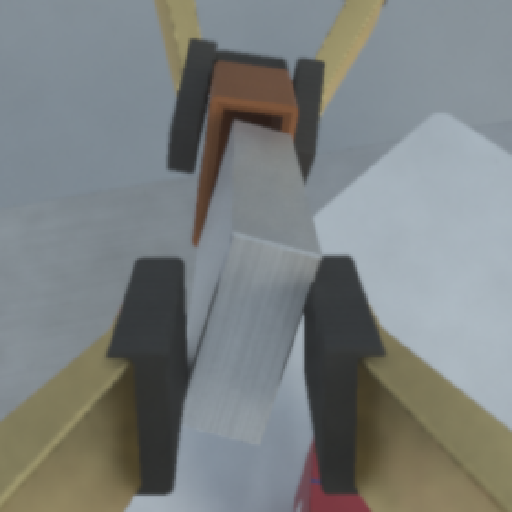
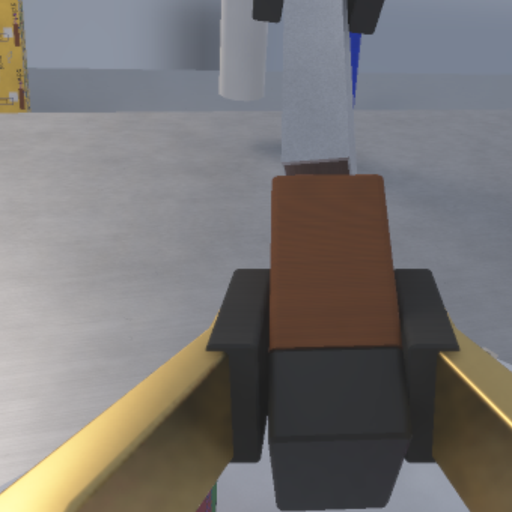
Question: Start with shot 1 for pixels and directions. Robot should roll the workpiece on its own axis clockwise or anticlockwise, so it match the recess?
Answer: anticlockwise
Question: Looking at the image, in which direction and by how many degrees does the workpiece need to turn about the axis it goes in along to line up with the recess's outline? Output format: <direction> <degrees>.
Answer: counterclockwise 8
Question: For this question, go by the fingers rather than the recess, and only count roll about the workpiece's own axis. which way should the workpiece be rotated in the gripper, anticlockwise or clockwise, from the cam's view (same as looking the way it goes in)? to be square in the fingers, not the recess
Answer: anticlockwise
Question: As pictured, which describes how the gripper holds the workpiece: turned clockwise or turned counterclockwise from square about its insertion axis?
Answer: It's held turned clockwise from square.
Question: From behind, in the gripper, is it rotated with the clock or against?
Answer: with
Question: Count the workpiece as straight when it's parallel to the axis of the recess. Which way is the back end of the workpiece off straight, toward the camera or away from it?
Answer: Toward the camera, by 5°.
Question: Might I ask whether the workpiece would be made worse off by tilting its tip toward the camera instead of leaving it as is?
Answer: No
